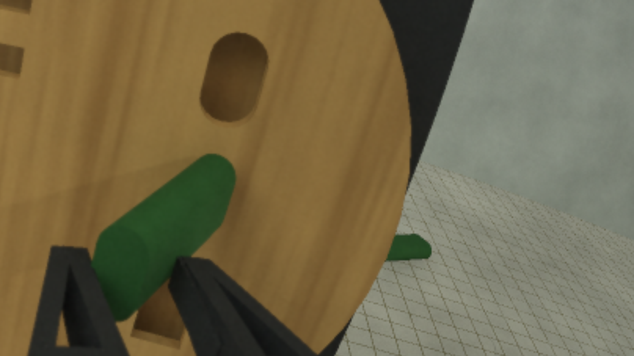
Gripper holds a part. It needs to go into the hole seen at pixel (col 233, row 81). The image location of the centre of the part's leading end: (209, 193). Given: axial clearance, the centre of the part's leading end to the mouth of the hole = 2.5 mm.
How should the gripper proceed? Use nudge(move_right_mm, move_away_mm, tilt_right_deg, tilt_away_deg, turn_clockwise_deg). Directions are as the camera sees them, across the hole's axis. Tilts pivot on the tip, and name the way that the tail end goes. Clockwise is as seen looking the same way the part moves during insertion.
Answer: nudge(5.2, -18.2, 19, 7, 0)
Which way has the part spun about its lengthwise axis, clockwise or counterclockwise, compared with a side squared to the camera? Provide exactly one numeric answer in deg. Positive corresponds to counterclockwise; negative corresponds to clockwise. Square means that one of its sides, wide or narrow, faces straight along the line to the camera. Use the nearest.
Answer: 28
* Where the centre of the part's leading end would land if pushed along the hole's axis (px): (209, 187)
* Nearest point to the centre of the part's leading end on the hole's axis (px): (234, 85)
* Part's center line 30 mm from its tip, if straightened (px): (208, 288)
